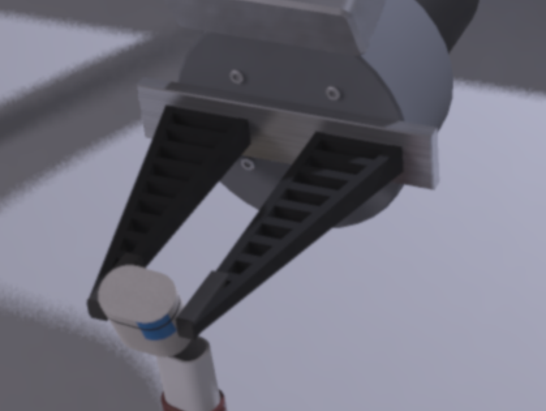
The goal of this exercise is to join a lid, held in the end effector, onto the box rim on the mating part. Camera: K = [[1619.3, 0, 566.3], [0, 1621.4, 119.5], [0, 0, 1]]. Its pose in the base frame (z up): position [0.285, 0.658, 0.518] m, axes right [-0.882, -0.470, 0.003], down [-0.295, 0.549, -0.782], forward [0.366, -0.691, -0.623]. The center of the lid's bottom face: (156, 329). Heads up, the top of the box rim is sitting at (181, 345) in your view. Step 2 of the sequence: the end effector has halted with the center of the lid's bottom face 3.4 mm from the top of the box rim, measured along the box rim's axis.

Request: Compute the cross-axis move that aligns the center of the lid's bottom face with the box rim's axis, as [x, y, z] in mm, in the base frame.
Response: [-8.0, -0.7, 0.0]

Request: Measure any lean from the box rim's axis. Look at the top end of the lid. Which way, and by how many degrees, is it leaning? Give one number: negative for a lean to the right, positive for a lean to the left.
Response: +7.2°

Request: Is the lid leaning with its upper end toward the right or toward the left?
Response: Its upper end is leaning toward the left.

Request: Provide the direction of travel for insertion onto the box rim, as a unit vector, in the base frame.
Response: [0.00, 0.00, -1.00]

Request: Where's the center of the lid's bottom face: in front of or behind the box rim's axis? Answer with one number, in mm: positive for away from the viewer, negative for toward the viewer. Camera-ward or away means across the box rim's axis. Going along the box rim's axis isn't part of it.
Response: 5.4

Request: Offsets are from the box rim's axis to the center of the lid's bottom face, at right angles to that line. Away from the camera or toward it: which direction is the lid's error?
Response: Away from the camera.

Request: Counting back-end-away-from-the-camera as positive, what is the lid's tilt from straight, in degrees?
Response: -18.7 degrees

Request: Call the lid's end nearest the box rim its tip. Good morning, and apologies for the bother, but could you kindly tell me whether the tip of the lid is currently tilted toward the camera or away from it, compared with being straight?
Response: Away

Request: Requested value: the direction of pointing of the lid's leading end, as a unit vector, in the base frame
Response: [0.15, -0.31, -0.94]

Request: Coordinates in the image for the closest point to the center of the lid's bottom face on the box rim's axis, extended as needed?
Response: (180, 337)

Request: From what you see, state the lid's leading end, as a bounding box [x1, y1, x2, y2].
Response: [119, 302, 193, 357]

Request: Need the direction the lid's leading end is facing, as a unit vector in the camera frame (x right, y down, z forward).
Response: [0.01, 0.52, 0.85]

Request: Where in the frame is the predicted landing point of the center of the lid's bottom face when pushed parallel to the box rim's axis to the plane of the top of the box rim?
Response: (158, 337)

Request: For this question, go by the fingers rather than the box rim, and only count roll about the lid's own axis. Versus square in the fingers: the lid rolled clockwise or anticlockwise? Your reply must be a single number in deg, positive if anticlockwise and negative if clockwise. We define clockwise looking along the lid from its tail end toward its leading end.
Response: -1.2

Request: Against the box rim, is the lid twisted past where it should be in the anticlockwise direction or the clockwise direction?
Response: anticlockwise

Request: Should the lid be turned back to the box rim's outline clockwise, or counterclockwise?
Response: clockwise
